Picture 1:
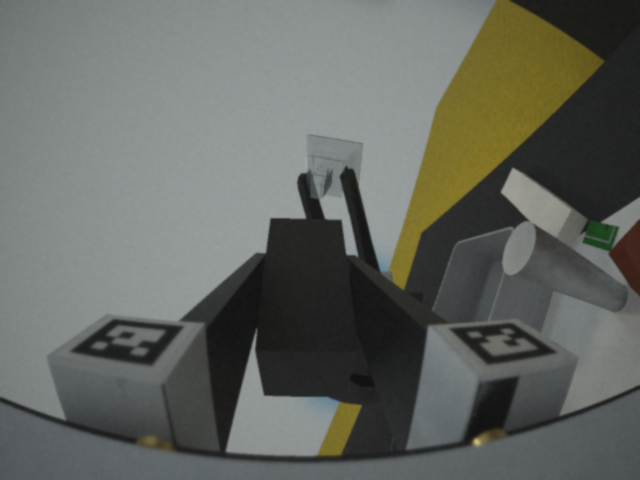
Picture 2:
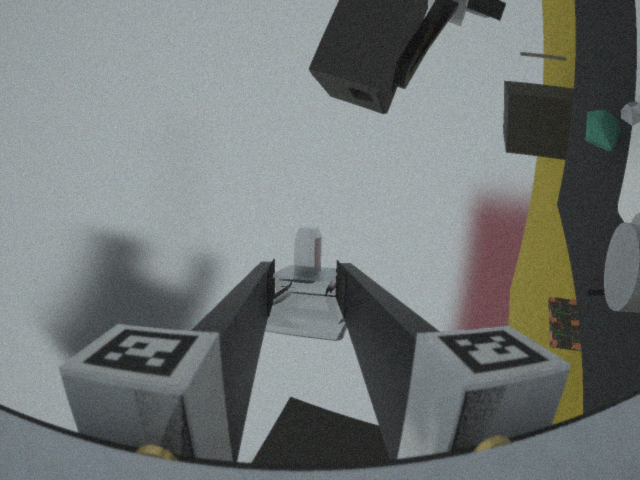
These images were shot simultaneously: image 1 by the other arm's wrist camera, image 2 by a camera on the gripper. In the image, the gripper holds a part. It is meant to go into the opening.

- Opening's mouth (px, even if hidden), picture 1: (317, 254)
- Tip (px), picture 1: (315, 190)
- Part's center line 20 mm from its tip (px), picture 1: (324, 177)
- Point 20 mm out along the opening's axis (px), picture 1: (316, 229)
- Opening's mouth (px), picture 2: (361, 96)
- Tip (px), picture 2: (308, 227)
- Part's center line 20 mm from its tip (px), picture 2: (307, 271)
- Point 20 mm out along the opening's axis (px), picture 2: (345, 136)
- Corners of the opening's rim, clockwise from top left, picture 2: (348, 86), (369, 93), (374, 104), (354, 98)
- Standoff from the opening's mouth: 63.8 mm
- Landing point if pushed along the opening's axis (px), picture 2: (361, 94)
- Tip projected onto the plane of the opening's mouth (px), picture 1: (317, 258)
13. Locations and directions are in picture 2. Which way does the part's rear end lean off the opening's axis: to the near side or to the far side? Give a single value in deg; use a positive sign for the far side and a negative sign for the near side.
-6
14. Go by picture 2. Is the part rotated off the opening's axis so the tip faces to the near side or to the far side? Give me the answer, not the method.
Far side
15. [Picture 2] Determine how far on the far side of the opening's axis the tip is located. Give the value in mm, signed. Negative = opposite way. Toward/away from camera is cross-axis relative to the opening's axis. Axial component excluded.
-2.5
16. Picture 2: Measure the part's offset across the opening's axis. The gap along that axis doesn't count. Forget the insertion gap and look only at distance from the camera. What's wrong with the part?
Too close to the camera.
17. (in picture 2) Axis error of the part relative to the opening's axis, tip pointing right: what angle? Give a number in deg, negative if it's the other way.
-20
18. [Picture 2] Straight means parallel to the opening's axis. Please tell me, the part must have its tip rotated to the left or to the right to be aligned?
To the right.
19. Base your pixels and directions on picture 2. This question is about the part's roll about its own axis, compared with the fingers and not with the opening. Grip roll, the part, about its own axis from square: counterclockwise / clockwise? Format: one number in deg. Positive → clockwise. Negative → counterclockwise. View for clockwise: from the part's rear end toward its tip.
-17
